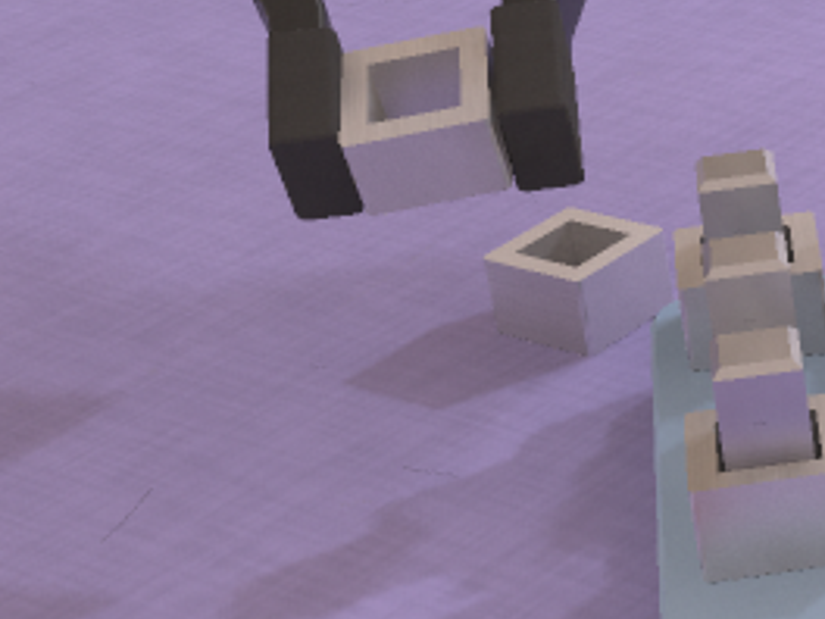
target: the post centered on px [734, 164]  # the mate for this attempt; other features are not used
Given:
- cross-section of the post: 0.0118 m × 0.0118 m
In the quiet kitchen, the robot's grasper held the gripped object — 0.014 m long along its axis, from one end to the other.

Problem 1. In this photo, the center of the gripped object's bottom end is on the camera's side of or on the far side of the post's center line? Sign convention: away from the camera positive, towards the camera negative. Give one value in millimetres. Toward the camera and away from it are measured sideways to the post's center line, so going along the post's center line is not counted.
11.2
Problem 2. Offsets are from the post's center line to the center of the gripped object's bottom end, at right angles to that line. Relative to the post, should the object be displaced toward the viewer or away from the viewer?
Toward the viewer
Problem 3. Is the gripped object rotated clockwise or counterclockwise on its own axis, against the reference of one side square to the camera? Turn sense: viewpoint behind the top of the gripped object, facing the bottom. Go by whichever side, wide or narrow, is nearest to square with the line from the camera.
Clockwise
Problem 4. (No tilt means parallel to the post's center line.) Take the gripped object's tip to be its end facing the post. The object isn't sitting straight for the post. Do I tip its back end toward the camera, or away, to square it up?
Away
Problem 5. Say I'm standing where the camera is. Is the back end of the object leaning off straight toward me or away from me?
Toward
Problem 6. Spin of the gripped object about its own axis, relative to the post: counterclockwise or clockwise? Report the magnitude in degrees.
0°
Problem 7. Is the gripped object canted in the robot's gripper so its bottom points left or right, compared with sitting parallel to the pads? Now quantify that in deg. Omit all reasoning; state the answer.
4° right
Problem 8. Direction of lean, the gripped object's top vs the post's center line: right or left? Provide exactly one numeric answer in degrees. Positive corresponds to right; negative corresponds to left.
-6
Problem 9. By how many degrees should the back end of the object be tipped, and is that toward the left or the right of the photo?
6°, toward the right.
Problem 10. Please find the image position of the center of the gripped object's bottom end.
(439, 156)
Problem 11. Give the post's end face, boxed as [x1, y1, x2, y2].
[702, 148, 767, 180]
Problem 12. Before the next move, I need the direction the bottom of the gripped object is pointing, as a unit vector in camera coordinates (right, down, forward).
[0.11, 0.69, 0.71]
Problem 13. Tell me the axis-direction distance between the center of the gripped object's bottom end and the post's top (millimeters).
4.2
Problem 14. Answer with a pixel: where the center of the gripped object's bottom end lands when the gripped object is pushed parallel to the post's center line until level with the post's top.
(444, 181)
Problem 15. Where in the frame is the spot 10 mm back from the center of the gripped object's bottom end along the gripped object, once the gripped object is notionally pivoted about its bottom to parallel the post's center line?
(427, 94)
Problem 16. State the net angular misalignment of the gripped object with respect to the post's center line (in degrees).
19
